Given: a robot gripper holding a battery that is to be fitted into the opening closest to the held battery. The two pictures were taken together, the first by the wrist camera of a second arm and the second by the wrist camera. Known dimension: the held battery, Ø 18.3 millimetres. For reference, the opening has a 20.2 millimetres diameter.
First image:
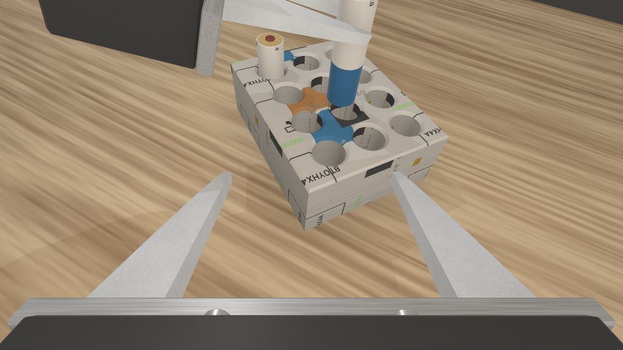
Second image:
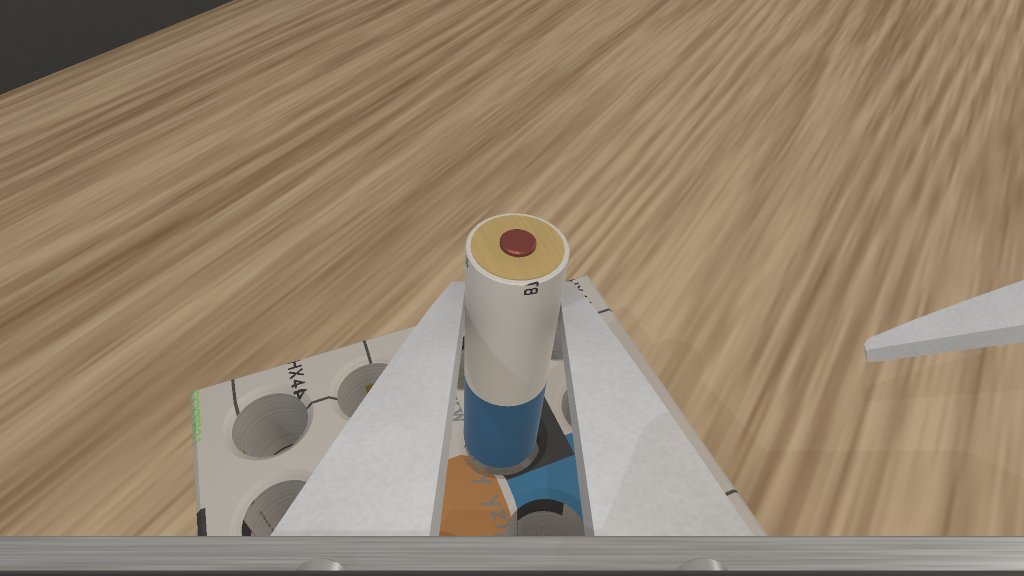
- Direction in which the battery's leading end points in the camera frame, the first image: [-0.06, 0.55, 0.83]
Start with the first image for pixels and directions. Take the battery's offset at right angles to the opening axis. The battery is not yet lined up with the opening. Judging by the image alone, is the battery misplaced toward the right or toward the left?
Toward the left
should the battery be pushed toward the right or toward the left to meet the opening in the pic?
toward the right
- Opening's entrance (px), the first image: (345, 107)
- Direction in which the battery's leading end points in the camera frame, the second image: [-0.06, 0.68, 0.73]
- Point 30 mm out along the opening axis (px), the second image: (501, 368)
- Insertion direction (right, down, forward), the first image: [-0.07, 0.60, 0.80]
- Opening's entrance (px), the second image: (502, 436)
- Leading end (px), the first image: (340, 97)
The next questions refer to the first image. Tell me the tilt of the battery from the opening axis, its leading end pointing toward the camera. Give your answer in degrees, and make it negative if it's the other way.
-4
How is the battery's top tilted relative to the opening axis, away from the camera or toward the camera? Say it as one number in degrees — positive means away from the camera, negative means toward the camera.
-4
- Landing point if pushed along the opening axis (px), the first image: (339, 107)
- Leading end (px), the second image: (500, 434)
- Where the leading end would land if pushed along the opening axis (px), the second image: (500, 451)
